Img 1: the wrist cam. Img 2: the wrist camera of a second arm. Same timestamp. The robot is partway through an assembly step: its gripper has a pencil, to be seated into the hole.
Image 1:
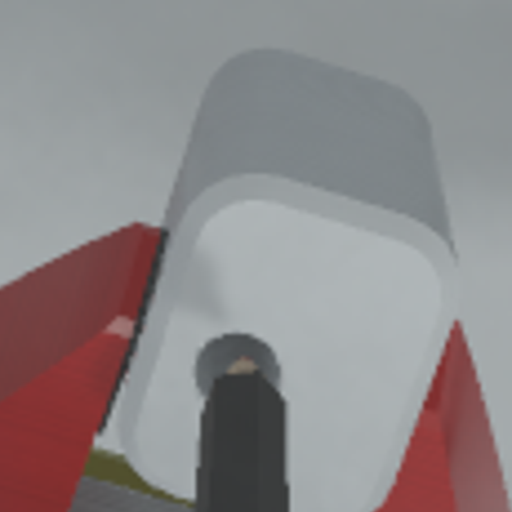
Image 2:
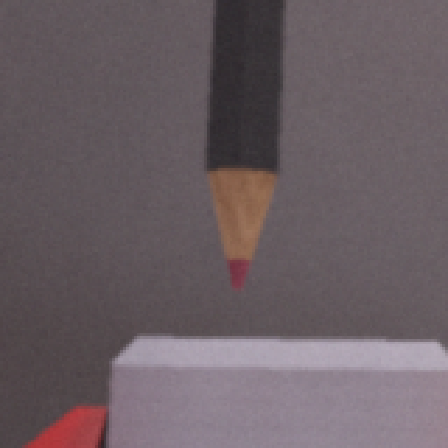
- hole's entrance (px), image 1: [236, 374]
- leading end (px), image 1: [244, 358]
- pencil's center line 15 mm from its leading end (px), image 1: [243, 429]
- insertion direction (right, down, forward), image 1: [0.02, -0.27, 0.96]
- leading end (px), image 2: [237, 289]
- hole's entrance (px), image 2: [237, 338]
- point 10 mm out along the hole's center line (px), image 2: [239, 223]
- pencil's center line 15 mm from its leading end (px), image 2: [244, 128]
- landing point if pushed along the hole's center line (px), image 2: [236, 338]
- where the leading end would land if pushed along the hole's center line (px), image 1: [246, 340]
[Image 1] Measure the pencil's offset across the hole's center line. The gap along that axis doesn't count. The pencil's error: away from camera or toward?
Toward the camera.
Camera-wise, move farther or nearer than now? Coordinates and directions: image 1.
Farther
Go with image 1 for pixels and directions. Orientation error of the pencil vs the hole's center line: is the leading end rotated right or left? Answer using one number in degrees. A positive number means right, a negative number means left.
-1.4
